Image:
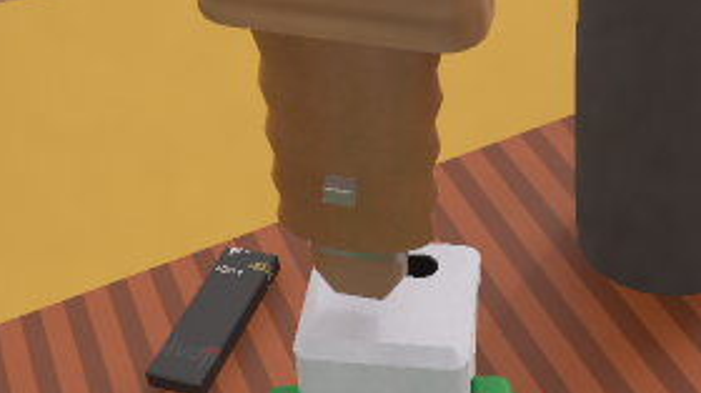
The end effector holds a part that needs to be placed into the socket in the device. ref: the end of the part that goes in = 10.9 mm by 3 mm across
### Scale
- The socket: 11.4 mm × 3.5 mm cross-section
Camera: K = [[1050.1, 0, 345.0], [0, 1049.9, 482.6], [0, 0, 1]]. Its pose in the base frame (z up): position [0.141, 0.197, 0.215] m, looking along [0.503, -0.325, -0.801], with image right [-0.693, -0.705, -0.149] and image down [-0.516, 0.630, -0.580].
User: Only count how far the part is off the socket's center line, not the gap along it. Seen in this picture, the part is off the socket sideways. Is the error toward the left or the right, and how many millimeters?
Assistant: Toward the left, 3.5 mm
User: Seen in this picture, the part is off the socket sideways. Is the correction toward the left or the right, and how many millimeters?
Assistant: Toward the right, 3.5 mm
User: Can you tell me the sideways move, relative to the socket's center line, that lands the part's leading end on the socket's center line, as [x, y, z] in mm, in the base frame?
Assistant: [2.1, -6.9, -0.3]
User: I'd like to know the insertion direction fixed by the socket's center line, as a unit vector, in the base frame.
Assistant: [0.07, 0.06, -1.00]
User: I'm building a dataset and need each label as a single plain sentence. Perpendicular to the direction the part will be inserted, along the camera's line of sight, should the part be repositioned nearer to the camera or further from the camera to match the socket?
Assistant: It should be repositioned further from the camera.
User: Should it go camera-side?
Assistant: No.
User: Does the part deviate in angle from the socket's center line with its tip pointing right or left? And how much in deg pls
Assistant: Left, 1°
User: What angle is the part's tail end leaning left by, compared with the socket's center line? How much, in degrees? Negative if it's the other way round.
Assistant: -1
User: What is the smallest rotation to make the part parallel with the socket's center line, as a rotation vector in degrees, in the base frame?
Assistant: [4, 5, 1]
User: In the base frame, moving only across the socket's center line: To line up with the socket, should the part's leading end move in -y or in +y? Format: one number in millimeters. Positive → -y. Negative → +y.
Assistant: 6.9
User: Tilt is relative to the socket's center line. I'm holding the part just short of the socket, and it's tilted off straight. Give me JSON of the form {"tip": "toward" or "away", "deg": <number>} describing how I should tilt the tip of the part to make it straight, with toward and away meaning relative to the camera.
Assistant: {"tip": "toward", "deg": 7}
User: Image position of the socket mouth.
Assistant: (388, 263)
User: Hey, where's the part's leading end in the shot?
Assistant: (359, 290)
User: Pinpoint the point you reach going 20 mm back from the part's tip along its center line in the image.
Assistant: (352, 158)
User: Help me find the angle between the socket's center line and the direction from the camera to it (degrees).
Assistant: 47°
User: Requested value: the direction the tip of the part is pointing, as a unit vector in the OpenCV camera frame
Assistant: [0.05, 0.48, 0.87]
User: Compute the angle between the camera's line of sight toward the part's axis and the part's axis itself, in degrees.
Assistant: 39°
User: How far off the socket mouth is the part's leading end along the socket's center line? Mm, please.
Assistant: 2.0 mm
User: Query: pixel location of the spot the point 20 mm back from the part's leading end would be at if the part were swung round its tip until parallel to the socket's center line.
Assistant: (349, 142)
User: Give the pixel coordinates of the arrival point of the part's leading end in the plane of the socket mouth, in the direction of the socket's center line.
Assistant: (360, 303)
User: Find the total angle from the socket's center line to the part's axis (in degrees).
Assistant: 7°
